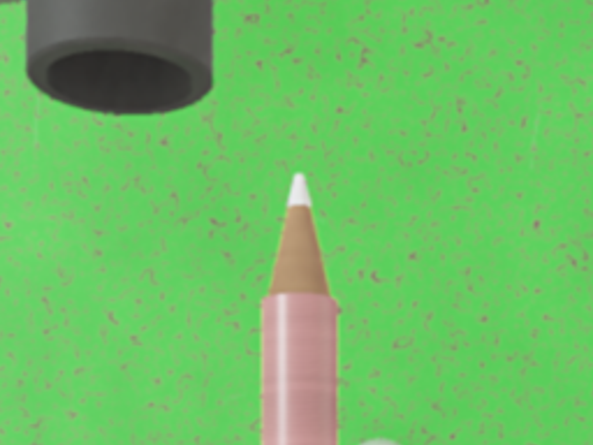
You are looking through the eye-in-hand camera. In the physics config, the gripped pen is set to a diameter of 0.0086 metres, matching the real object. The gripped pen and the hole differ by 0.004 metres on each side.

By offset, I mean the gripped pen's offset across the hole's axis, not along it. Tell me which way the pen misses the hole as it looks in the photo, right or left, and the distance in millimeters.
Right, 20.0 millimeters
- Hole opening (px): (120, 81)
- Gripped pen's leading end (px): (299, 175)
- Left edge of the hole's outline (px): (45, 79)
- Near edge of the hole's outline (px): (115, 49)
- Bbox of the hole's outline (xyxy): [44, 49, 194, 110]
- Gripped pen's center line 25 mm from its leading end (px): (299, 397)
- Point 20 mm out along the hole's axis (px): (119, 257)
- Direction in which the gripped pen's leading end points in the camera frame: [0.00, -1.00, 0.03]
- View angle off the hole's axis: 68 degrees
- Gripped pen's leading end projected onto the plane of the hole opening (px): (299, 84)
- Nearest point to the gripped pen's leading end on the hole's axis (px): (119, 173)
